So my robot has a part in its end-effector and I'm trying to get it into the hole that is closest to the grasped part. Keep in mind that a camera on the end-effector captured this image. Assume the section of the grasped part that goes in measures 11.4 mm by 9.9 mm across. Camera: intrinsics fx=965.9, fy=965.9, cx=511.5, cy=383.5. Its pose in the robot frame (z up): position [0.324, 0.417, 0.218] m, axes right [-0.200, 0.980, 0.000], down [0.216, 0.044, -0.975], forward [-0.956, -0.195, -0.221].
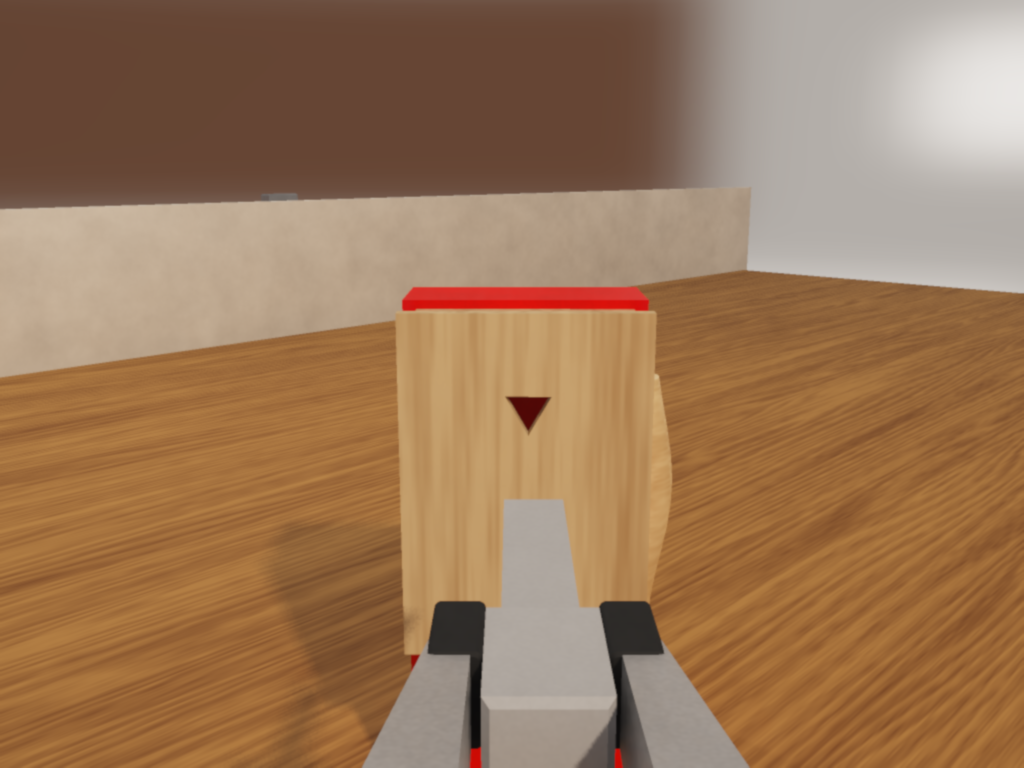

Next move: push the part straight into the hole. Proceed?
Yes. It's lined up and straight, so slide it straight in.
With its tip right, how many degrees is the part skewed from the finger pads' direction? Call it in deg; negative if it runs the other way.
0
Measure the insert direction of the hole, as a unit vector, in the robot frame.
[-0.98, -0.19, 0.00]
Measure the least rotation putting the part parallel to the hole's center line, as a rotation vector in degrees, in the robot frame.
[0, 0, 0]
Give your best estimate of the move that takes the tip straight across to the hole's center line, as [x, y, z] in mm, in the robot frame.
[0.0, -0.2, -0.2]
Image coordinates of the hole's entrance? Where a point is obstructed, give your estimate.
(528, 409)
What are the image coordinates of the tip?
(533, 515)
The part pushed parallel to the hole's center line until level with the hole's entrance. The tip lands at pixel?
(528, 409)
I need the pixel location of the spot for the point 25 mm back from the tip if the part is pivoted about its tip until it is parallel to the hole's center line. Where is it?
(535, 568)
